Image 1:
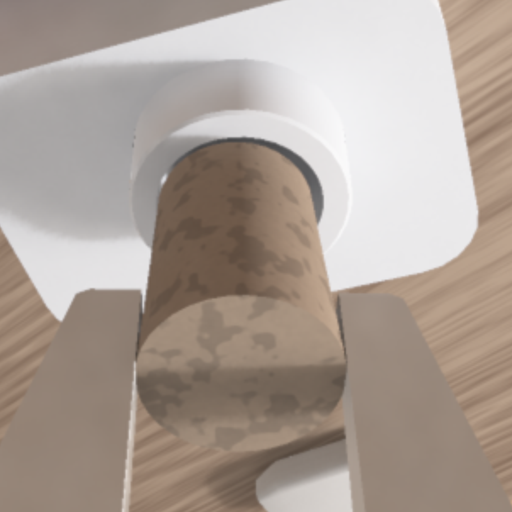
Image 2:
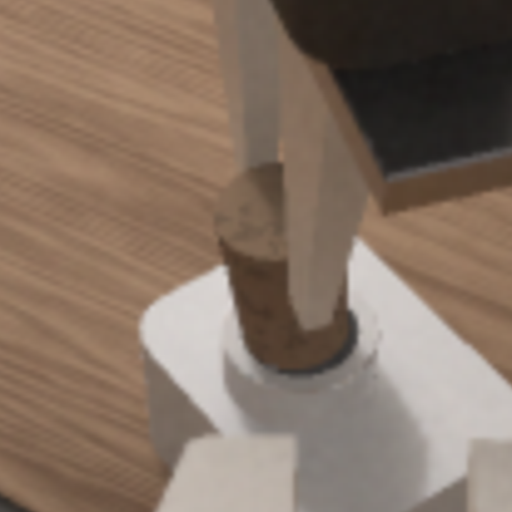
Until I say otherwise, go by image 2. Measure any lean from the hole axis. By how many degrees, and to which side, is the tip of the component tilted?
5° to the right
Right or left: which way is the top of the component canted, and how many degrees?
Left, 5 degrees
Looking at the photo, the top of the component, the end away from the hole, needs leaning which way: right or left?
right
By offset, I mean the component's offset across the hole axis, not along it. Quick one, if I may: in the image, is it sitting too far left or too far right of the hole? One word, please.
left
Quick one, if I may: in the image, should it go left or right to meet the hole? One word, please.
right
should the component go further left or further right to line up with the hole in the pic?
further right
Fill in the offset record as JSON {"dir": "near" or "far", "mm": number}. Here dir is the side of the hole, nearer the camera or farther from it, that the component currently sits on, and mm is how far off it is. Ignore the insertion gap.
{"dir": "near", "mm": 1.0}
